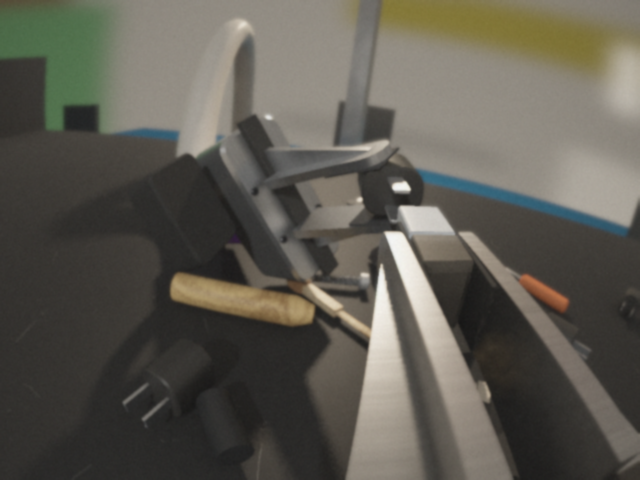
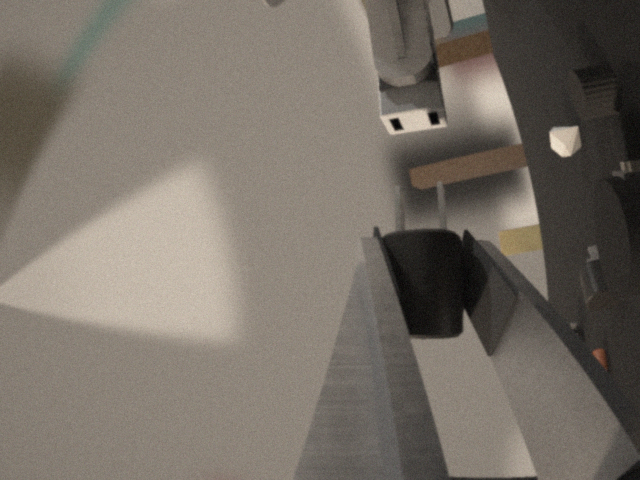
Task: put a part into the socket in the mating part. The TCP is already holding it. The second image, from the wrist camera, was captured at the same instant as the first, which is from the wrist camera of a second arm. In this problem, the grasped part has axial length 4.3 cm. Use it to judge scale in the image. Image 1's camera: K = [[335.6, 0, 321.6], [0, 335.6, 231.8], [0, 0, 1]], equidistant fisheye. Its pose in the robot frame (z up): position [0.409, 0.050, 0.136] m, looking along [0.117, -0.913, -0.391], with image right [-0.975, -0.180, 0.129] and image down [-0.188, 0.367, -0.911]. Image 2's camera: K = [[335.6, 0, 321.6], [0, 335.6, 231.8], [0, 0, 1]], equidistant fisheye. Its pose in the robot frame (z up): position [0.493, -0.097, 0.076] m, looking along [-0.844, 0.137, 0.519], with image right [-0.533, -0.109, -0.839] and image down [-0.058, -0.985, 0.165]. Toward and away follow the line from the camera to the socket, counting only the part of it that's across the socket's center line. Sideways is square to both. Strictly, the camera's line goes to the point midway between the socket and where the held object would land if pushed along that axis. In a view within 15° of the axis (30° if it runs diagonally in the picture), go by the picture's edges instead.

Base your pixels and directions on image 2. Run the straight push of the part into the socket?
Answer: Yes. It's lined up and straight, so slide it straight in.
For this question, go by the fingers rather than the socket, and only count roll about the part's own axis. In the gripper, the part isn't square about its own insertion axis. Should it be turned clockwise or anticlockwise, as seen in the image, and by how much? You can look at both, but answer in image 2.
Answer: clockwise, 26.6°
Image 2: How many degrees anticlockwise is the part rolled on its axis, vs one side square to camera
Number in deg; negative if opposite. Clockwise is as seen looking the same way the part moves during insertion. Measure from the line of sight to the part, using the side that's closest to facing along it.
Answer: 8.8
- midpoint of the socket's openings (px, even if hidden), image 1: [414, 236]
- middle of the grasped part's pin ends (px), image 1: [400, 207]
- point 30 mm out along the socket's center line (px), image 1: [398, 201]
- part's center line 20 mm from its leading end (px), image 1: [392, 189]
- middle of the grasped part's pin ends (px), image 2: [419, 187]
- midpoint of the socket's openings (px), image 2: [415, 121]
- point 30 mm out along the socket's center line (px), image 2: [422, 208]
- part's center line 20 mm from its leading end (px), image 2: [422, 253]
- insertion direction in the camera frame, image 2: [0.03, -0.97, 0.24]
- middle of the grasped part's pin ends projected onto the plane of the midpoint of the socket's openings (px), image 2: [414, 121]
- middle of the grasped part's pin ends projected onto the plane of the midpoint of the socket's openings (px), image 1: [413, 235]
